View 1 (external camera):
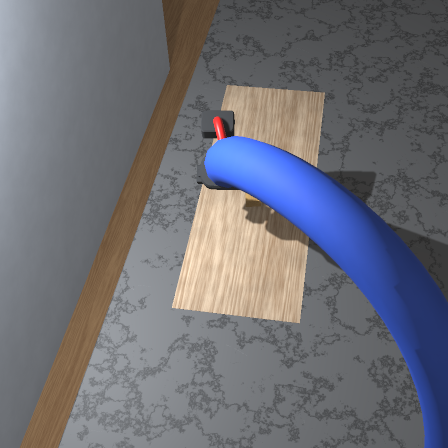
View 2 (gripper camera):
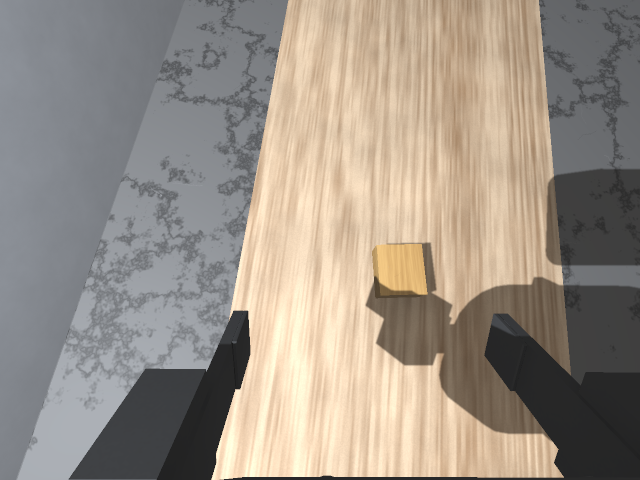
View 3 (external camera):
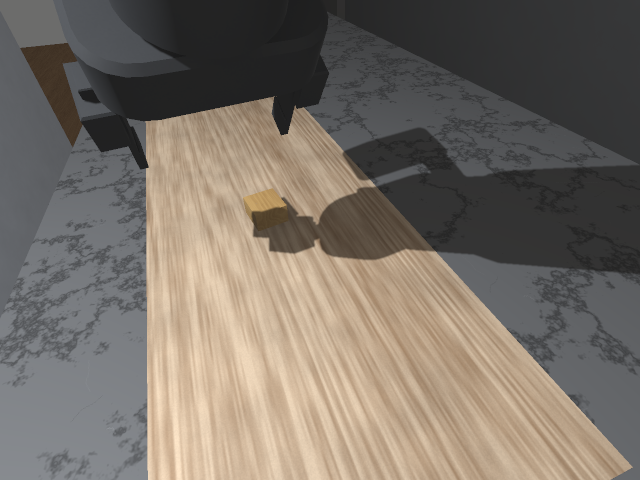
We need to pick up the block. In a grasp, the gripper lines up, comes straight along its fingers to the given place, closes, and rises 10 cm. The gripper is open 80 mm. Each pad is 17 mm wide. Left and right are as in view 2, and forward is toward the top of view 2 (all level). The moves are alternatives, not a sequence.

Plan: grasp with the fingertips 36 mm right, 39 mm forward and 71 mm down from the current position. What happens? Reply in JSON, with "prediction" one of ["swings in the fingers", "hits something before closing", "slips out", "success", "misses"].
{"prediction": "misses"}

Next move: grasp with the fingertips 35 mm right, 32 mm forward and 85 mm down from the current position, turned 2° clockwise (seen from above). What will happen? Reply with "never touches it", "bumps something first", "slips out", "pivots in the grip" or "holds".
holds

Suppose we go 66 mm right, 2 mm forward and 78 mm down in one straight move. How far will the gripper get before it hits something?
All the way
